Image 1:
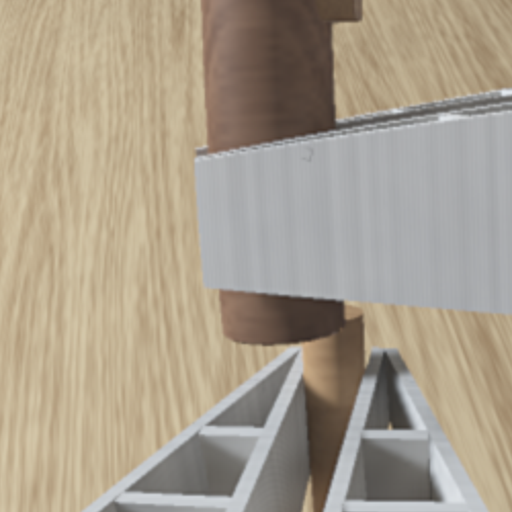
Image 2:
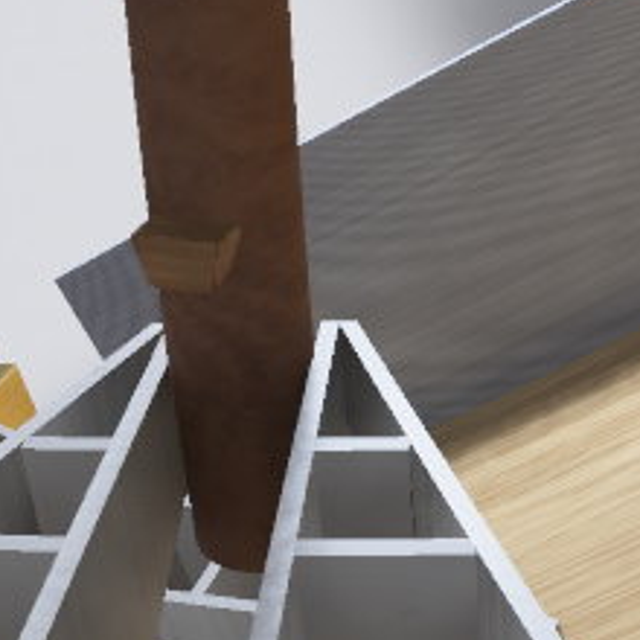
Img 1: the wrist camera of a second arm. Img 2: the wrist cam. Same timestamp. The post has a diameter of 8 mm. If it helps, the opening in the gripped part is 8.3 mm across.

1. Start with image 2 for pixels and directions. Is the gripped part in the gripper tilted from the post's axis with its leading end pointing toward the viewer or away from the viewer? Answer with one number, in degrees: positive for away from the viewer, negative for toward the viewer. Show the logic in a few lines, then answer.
Leading end at (262, 532)
50 mm back along its center line: (209, 34)
If it were straight, that would be at (188, 39)
The difference has a component of 2.5 px away from the viewer
At about 3.9 px/mm, that's 2.5 / 3.9 = 0.6 mm
Its tail end leans asin(0.6 / 50) = 1° that way, so its leading end points toward the viewer
=> -1
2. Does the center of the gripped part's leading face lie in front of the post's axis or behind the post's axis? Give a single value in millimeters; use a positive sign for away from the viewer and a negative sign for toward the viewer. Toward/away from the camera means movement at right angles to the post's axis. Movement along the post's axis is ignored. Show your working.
Image 2: leading end at (262, 532), post at (460, 605)
Image 1: leading end at (284, 329), post at (331, 312)
Let g be the gap along the axis, d the offset away from image 2's camera, and s the offset to the right in image 2
s ≈ -17.8 mm
In image 2 it looks 8.3 mm out along the axis: 0.74 g + 0.67 d + 0.06 s = 8.3
In image 1 it looks -5.1 mm across the axis (right is positive): -0.97 d - 0.25 s = -5.1
Solving: g = 3.7 mm, d = 9.8 mm
=> 9.8
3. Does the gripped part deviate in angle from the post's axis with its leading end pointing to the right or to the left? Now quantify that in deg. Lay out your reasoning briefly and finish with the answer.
Leading end at (262, 532)
50 mm back along its center line: (209, 34)
If it were straight, that would be at (188, 39)
The difference has a component of 21.5 px to the right
At about 12.32 px/mm, that's 21.5 / 12.32 = 1.7 mm
Its tail end leans asin(1.7 / 50) = 2° that way, so its leading end points to the left
=> 2° left
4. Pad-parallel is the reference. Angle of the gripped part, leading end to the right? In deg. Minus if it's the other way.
0
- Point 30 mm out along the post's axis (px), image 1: (324, 71)
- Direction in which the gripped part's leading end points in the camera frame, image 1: [0.03, 0.98, 0.21]
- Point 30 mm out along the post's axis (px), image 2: (440, 332)
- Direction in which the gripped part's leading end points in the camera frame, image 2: [0.01, 0.92, 0.40]
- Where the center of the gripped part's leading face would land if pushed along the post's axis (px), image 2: (267, 561)
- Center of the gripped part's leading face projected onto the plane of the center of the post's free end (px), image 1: (286, 363)
